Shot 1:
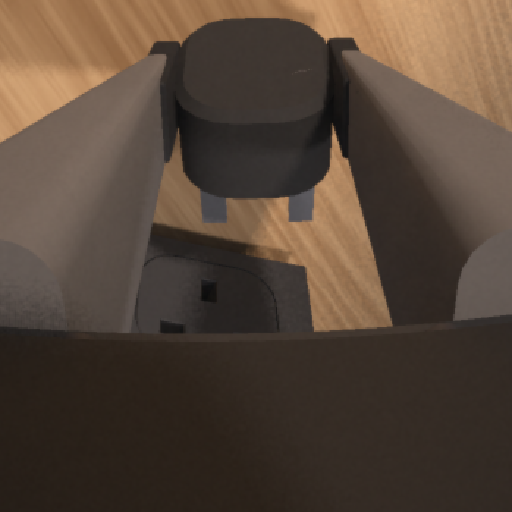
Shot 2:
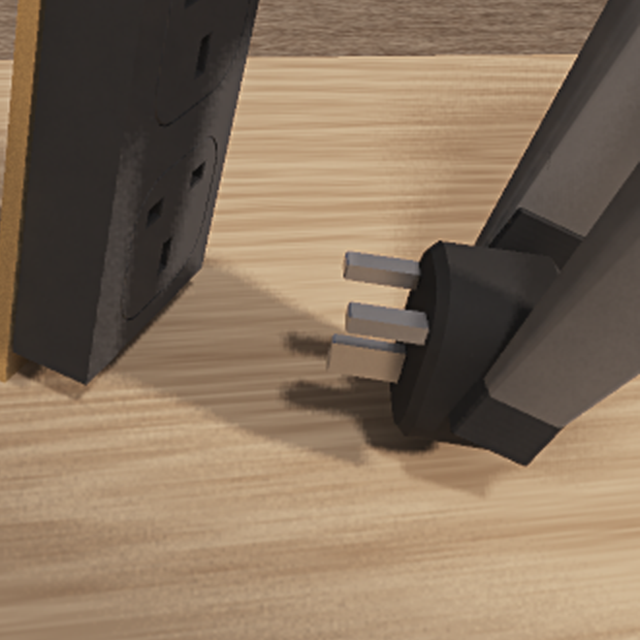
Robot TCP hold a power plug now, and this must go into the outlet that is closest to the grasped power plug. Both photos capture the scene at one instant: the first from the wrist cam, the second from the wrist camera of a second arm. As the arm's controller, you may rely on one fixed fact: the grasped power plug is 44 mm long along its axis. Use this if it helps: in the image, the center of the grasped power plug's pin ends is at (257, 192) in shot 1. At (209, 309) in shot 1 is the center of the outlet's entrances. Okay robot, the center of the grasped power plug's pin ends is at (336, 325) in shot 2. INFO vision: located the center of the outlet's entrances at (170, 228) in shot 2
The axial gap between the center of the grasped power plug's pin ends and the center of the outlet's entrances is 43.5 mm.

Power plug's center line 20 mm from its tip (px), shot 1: (255, 136)
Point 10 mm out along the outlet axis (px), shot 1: (219, 289)
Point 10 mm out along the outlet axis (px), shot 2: (208, 243)
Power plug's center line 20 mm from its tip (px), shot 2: (426, 339)
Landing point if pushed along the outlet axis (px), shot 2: (164, 257)
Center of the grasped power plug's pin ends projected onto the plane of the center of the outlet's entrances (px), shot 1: (209, 289)

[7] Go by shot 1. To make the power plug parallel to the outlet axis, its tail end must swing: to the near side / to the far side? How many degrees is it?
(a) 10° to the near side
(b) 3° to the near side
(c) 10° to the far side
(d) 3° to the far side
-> c

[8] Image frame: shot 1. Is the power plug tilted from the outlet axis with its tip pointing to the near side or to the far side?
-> Far side

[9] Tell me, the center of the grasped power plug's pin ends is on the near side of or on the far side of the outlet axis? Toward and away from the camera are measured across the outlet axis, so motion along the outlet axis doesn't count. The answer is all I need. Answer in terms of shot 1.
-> Far side

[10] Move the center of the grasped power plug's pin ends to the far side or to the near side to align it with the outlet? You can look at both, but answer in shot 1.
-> Near side

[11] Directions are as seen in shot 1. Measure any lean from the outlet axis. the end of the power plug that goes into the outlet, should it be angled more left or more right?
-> left

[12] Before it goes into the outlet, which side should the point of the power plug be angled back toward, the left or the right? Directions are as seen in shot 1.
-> It should be angled back toward the left.

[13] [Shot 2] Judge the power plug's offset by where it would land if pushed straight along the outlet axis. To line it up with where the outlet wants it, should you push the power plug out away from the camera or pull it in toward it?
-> Pull in

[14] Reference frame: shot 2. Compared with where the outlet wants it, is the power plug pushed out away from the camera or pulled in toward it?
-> Pushed out
